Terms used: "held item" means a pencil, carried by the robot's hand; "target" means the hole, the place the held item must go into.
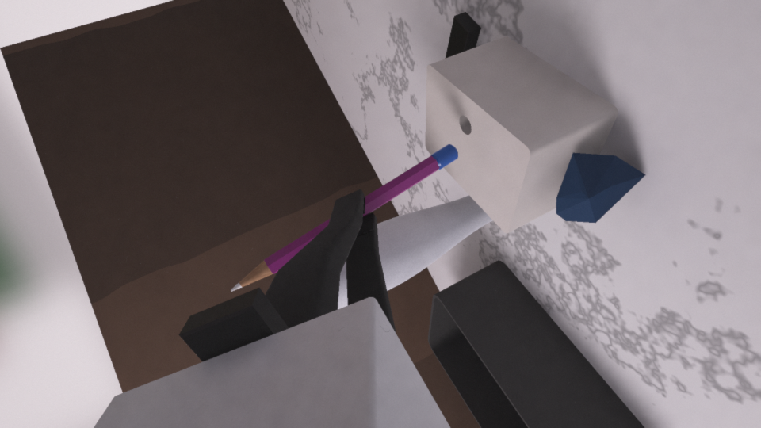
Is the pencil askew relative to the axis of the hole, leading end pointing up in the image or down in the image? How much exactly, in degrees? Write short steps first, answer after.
Leading end at (454, 150)
50 mm back along its center line: (371, 202)
If it were straight, that would be at (366, 189)
The difference has a component of 14.3 px down in the image
At about 2.1 px/mm, that's 14.3 / 2.1 = 6.8 mm
Its back end leans asin(6.8 / 50) = 8° that way, so its leading end points up in the image
Answer: Up, 8°
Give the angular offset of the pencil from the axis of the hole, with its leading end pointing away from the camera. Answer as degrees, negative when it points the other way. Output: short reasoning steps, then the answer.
If it were straight, the pencil would be seen about 63° from end-on
It's seen about 65° from end-on
Its back end leans 65 - 63 = 2° away from the camera, so its leading end points toward the camera
Answer: -2
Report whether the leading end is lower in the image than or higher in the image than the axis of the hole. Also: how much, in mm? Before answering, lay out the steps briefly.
Leading end at (454, 150), hole at (465, 125)
Gap along the axis ≈ 11.9 mm
Pushed straight in, it lands at (473, 142)
Its miss has a component of 18.8 px down in the image
Scale that way ≈ 1.97 px/mm
Offset = 18.8 / 1.97 = 9.5 mm
Answer: Lower, 9.5 mm
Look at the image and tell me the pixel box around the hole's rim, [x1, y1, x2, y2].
[459, 115, 471, 134]
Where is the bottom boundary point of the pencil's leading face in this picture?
(457, 156)
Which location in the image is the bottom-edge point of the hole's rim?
(469, 134)
